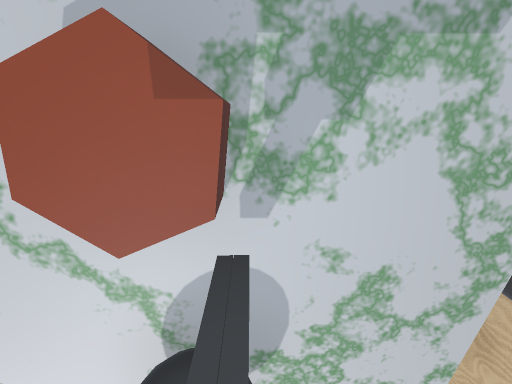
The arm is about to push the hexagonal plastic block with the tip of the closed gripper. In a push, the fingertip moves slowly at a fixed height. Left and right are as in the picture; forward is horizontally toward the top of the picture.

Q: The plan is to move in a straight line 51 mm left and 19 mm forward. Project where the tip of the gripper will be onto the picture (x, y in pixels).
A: (112, 228)

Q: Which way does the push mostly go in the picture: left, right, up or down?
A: left

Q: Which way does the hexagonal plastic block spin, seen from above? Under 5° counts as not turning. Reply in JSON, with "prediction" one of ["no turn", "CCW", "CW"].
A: {"prediction": "CW"}
